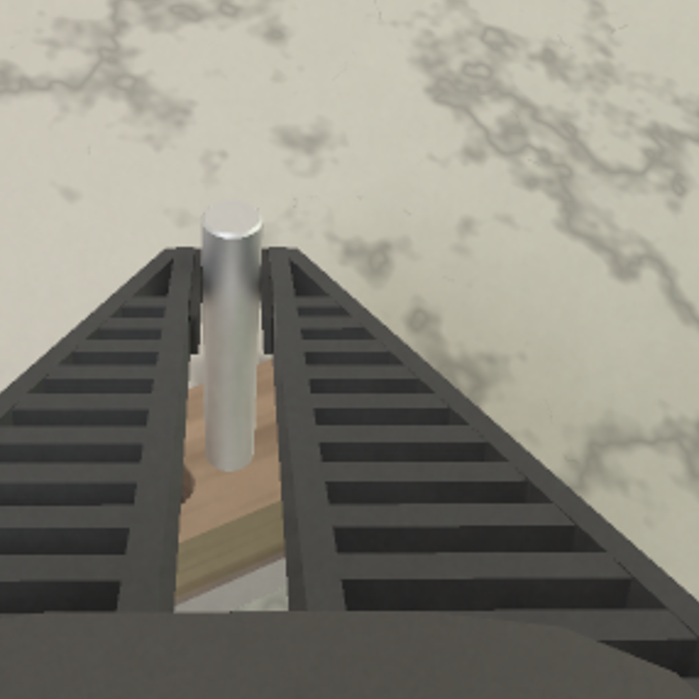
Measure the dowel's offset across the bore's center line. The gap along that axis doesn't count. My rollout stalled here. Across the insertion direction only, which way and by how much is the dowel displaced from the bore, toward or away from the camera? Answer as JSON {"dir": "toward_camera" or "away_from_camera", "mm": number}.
{"dir": "toward_camera", "mm": 3}
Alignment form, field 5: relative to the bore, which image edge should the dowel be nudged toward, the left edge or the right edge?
Left edge
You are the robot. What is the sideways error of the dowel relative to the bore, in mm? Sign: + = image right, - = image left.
+12 mm
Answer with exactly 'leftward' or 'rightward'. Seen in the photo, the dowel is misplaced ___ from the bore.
rightward
